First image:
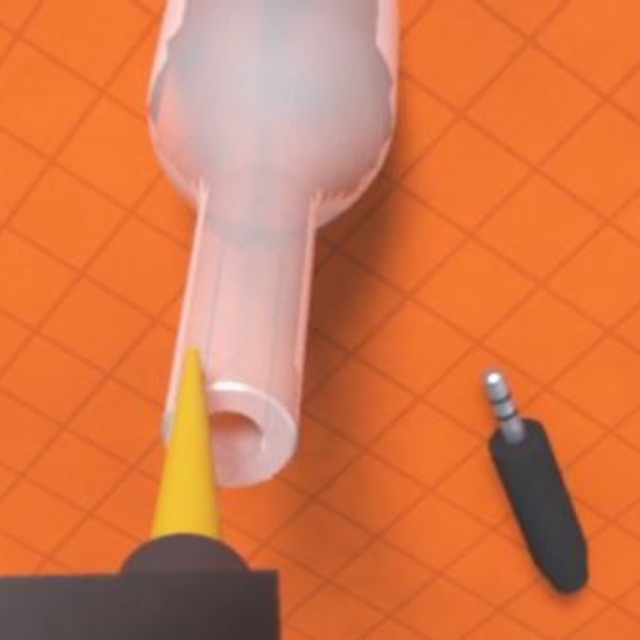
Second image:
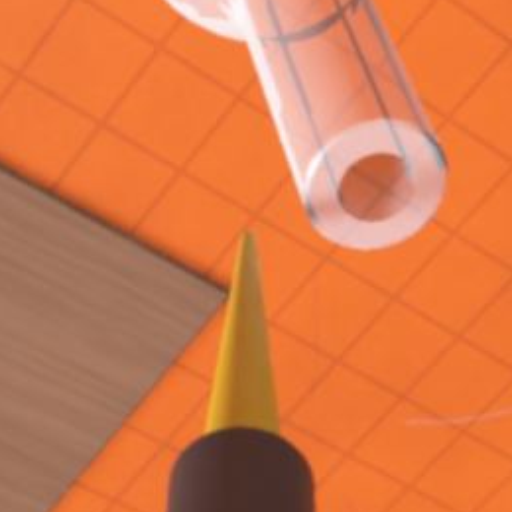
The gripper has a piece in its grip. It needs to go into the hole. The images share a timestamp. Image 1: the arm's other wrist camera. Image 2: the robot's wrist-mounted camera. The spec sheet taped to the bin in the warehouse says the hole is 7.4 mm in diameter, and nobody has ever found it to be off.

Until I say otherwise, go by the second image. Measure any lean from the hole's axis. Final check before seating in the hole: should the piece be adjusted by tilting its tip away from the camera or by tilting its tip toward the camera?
It should be adjusted by tilting its tip 8° toward the camera.
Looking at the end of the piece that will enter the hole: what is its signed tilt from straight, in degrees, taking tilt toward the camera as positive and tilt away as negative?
-8°
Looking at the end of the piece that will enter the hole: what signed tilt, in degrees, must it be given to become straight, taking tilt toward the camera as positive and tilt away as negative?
8°
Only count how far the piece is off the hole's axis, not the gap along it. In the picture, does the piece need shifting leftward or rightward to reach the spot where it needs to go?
It needs shifting rightward.
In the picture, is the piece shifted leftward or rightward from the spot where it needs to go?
It's shifted leftward.
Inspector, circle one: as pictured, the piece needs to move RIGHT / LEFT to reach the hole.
Right
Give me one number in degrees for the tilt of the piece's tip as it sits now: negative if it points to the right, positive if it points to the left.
-8°
